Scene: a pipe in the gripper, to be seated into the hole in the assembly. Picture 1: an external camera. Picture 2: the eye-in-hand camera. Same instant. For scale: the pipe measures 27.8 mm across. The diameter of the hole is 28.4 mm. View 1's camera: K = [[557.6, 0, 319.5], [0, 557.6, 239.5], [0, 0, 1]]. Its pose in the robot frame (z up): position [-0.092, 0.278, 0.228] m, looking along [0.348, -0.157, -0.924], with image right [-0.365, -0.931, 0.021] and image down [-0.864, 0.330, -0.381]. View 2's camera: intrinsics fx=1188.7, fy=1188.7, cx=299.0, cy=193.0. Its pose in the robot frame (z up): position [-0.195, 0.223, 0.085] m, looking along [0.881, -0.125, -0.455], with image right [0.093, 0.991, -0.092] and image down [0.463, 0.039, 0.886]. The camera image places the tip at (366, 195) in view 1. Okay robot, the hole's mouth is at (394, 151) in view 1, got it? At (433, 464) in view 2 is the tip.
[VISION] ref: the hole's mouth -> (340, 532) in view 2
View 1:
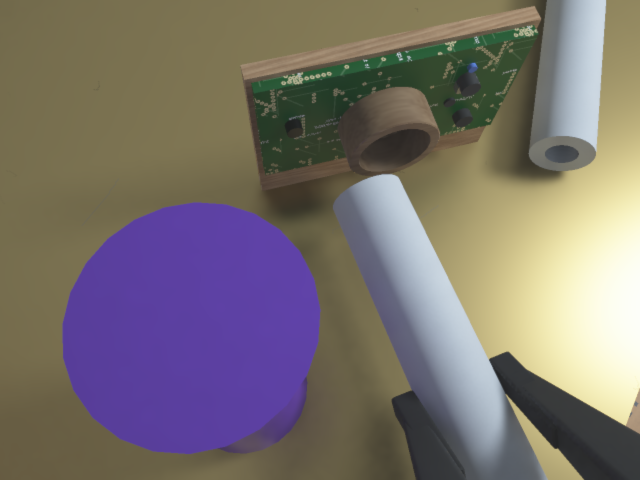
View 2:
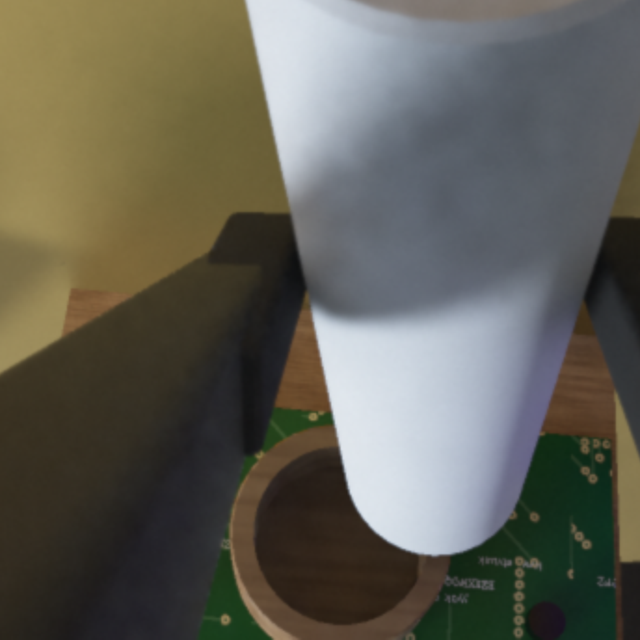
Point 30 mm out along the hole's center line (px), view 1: (420, 221)
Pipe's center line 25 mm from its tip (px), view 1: (392, 251)
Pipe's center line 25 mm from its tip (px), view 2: (436, 417)
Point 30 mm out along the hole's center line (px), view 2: (350, 489)
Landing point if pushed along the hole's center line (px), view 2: (426, 480)
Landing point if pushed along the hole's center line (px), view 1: (358, 171)
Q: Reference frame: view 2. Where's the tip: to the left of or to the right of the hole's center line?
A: Right
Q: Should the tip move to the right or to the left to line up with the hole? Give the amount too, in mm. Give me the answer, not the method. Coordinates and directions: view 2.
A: 14.3 mm left
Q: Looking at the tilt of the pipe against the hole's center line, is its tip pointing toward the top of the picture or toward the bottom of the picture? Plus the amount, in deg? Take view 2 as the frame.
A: 0°
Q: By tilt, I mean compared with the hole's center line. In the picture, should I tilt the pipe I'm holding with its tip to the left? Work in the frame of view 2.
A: Yes
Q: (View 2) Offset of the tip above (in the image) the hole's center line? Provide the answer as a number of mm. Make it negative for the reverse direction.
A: 8.5
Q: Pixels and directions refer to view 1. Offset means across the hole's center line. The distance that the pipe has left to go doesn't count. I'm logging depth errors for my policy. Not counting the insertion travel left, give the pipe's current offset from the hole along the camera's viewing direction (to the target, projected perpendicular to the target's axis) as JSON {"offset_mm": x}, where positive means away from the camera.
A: {"offset_mm": 5.7}
